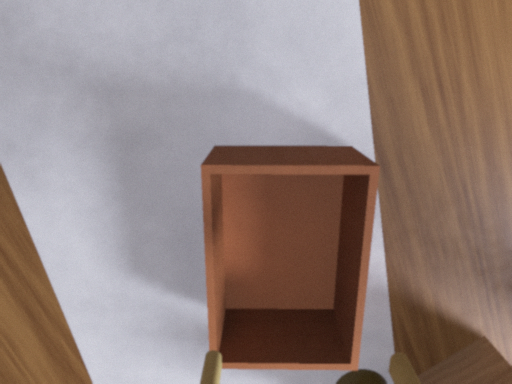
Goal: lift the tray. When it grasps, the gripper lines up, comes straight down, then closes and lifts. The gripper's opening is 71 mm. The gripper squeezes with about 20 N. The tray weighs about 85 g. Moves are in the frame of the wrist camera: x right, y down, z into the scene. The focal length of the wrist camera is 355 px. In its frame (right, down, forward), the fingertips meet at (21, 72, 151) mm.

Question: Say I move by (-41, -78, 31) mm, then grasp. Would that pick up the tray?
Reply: Yes.

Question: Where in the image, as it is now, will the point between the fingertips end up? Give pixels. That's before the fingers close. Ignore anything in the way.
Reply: (216, 180)

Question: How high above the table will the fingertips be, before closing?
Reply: 27 mm
